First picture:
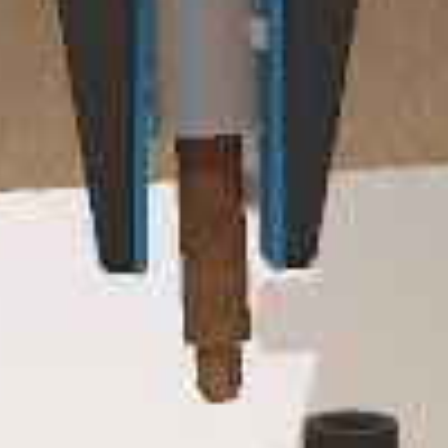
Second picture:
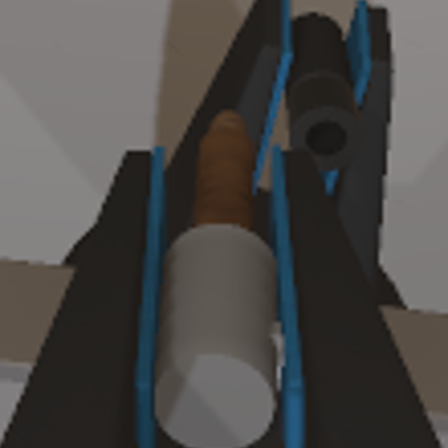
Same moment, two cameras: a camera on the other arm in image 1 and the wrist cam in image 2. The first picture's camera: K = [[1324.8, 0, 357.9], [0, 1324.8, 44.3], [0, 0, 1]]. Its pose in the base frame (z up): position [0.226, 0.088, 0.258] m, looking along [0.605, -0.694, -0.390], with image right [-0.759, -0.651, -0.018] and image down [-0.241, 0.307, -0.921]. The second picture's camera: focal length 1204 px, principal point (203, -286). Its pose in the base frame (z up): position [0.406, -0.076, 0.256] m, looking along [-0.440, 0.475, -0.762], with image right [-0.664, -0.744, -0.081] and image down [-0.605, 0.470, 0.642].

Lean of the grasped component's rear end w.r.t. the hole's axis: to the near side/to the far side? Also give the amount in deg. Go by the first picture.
0 degrees
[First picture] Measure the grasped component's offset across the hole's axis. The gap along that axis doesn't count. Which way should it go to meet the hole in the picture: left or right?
Right
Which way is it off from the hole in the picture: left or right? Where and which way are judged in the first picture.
Left
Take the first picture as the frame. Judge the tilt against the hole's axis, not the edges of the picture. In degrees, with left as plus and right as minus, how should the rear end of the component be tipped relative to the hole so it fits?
-3°
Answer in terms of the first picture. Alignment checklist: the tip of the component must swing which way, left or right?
left
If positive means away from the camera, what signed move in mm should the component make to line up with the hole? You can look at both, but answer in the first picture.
-2.6 mm
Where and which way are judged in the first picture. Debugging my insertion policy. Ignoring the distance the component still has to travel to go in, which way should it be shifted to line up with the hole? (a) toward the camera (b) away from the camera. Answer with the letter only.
a
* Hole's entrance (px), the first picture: (349, 422)
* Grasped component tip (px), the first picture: (220, 398)
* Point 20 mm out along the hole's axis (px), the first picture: (348, 217)
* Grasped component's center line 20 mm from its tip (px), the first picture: (211, 197)
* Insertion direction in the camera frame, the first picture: [0.00, 1.00, -0.03]
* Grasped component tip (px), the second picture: (228, 121)
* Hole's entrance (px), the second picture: (326, 139)
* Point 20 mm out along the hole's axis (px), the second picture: (343, 250)
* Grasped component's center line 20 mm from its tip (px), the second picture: (222, 231)
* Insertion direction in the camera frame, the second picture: [0.01, -0.27, 0.96]
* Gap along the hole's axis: 1.9 mm
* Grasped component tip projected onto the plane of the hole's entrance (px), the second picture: (228, 112)
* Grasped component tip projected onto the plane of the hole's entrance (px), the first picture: (220, 418)
